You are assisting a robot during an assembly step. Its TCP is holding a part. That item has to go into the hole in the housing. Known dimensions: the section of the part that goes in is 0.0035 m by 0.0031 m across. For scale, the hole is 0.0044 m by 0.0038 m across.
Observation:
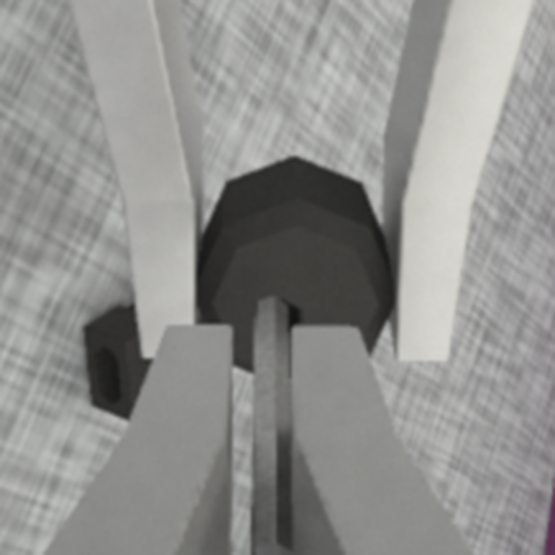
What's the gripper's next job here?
Roll the part 10° counterclockwise, as seen from its rear end. Move the part 1.1 mm right and 4.8 mm to the far side. Then slide it straight in.
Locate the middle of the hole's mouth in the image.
[282, 320]
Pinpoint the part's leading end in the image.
[271, 310]
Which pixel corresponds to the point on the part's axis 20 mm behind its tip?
[271, 407]
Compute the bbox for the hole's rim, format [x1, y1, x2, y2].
[264, 302, 299, 337]
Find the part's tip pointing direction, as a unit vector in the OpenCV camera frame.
[0.01, -0.21, 0.98]
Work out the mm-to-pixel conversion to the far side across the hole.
8.6
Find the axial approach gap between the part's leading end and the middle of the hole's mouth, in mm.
7.8
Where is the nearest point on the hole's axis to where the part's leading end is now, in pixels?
[282, 353]
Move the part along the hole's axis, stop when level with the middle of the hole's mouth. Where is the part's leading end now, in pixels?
[271, 279]
